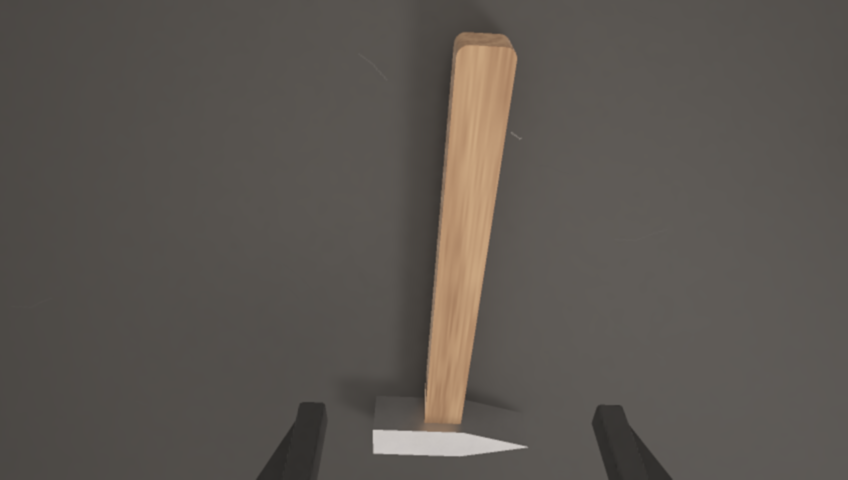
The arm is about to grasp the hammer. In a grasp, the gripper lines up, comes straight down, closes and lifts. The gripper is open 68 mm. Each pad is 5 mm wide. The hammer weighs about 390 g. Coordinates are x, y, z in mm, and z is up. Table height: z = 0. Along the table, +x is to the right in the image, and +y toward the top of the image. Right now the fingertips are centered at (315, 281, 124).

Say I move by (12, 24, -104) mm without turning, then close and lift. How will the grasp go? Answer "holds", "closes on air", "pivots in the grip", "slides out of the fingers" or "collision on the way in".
closes on air
